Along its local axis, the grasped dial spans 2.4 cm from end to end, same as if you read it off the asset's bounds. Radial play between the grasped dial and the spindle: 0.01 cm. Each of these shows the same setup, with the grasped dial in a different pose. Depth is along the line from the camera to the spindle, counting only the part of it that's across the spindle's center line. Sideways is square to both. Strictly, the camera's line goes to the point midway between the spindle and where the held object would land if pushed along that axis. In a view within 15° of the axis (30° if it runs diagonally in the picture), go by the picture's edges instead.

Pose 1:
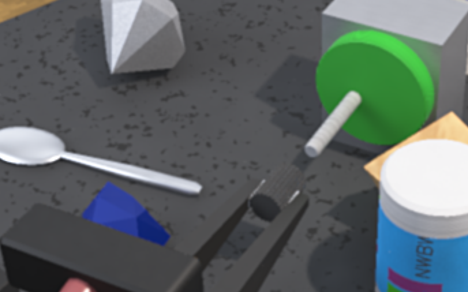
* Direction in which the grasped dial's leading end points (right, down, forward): [0.45, -0.62, 0.65]

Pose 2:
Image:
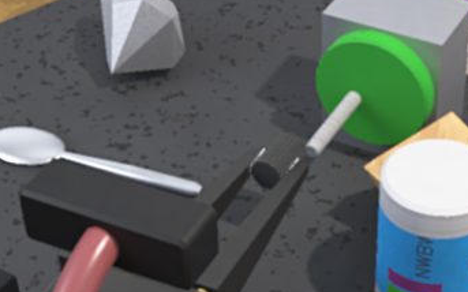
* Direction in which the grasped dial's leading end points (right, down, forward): [0.48, -0.63, 0.62]
